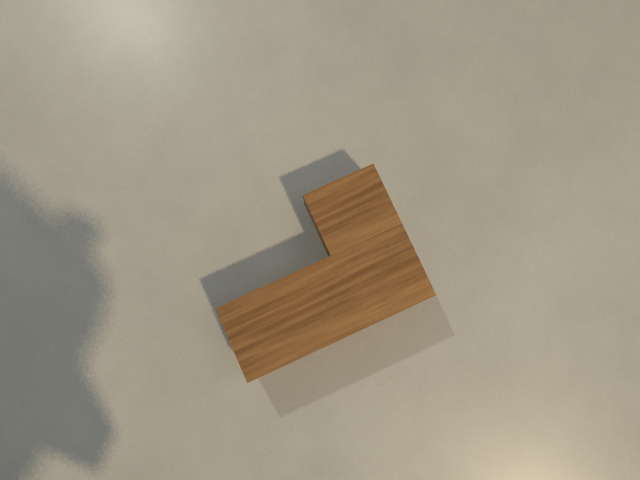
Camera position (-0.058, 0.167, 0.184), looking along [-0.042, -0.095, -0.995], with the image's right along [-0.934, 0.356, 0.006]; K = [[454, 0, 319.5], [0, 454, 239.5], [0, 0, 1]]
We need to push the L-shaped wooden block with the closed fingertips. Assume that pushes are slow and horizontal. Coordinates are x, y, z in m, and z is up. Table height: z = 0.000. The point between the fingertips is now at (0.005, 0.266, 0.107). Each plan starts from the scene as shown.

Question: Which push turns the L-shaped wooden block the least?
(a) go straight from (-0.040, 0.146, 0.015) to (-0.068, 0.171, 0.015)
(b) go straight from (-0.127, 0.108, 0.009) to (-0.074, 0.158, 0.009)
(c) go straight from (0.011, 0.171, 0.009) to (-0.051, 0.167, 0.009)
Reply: (c)

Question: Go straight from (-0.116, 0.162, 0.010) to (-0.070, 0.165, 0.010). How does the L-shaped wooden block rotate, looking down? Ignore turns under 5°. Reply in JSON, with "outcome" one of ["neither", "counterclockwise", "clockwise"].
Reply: {"outcome": "neither"}

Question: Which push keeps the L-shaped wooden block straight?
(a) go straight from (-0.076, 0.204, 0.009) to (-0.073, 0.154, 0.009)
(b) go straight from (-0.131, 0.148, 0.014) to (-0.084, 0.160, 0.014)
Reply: (b)

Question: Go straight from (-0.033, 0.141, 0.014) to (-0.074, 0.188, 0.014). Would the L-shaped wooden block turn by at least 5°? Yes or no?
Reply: Yes

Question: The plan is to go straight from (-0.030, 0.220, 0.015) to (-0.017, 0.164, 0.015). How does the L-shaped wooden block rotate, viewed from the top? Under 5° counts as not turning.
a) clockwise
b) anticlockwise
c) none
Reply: a

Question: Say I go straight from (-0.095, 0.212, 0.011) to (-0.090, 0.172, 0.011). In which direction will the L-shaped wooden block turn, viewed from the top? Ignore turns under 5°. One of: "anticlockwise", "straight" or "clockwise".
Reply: anticlockwise
